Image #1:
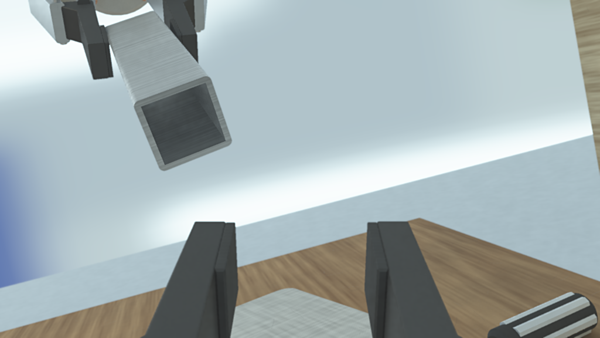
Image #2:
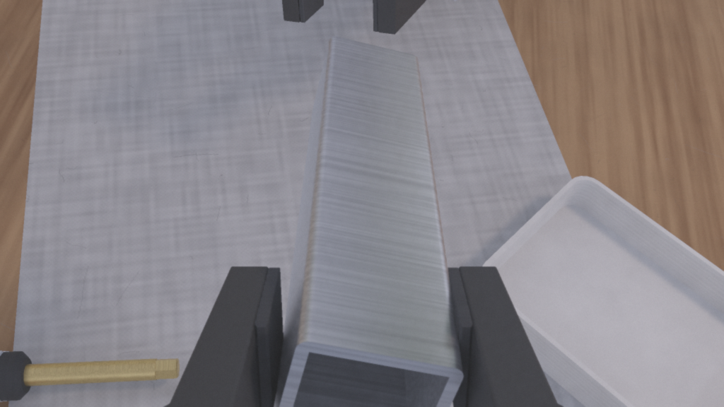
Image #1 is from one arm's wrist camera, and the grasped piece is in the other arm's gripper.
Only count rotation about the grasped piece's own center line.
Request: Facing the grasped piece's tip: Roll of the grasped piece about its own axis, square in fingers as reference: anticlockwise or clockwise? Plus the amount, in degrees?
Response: 14° anticlockwise
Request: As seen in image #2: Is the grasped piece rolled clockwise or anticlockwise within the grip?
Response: clockwise
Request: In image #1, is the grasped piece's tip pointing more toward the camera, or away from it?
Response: toward
